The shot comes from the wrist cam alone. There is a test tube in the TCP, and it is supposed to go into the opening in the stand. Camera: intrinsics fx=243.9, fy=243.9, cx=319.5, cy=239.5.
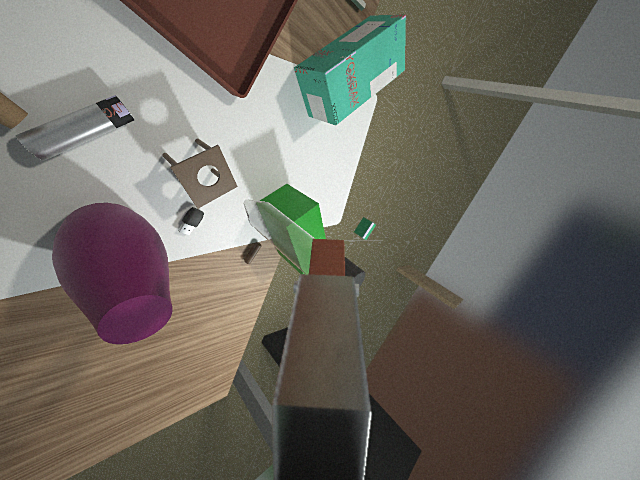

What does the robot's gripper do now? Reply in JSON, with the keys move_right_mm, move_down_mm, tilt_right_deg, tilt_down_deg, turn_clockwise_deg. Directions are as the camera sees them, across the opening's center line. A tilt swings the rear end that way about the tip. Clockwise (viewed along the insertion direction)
{"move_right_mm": 2.9, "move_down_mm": 11.3, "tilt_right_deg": -4, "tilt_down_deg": -6, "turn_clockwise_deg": 0}
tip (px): (246, 202)
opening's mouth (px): (209, 176)
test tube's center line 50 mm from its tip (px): (293, 242)
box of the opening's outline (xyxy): [197, 165, 219, 186]
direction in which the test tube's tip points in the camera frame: [-0.70, -0.55, 0.45]
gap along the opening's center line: 79 mm
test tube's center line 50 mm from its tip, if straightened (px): (289, 237)
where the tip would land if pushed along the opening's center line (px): (201, 165)
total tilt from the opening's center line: 7°
